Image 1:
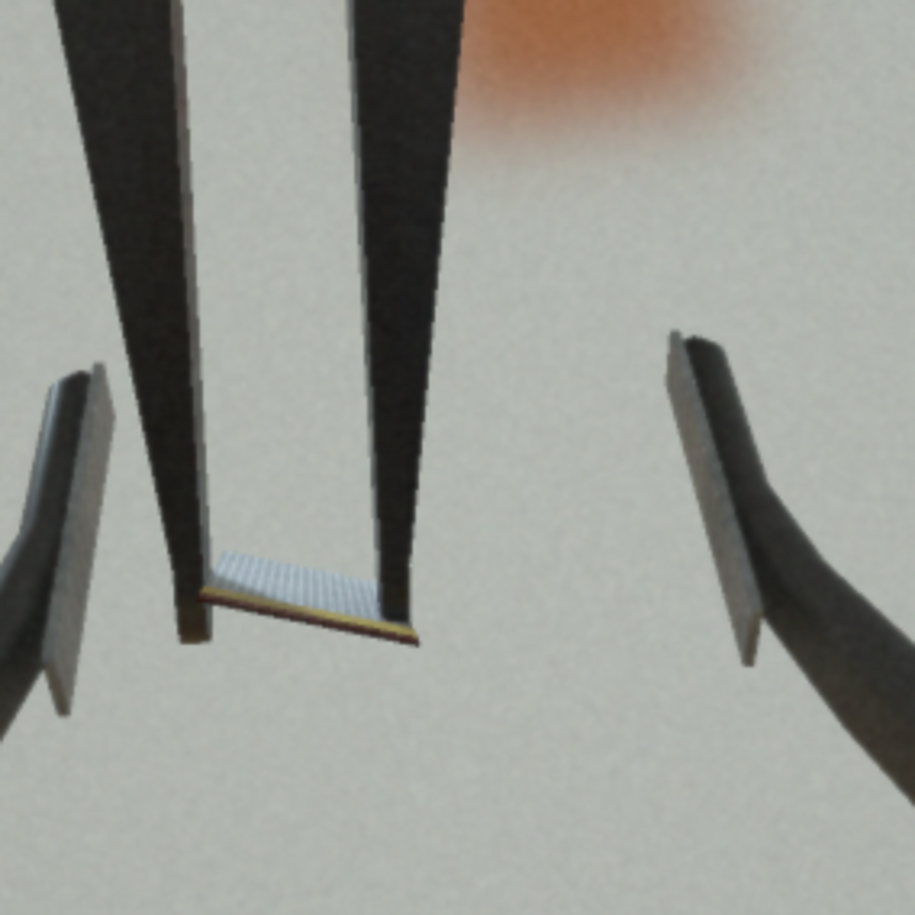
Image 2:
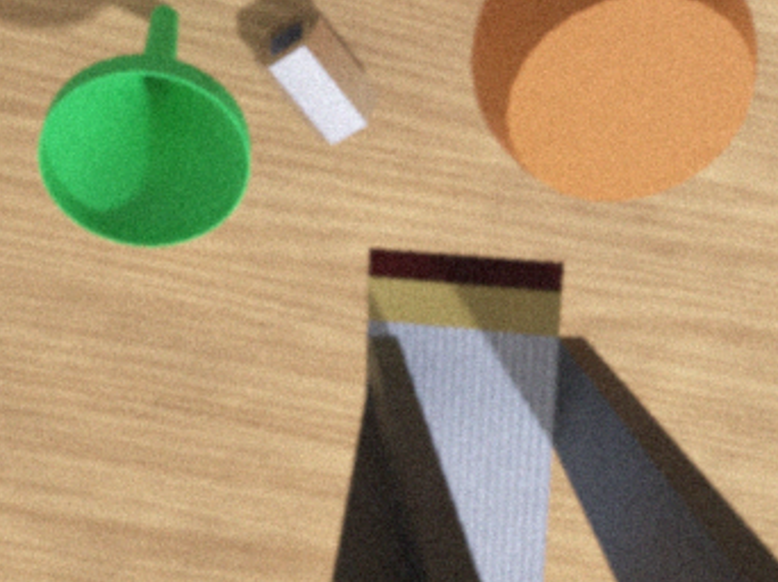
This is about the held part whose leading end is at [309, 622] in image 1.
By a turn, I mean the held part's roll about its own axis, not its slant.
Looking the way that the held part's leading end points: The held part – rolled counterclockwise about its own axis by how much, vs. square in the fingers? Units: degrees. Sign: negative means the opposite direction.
16
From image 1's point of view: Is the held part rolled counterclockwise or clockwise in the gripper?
Clockwise
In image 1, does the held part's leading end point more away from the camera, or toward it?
Toward
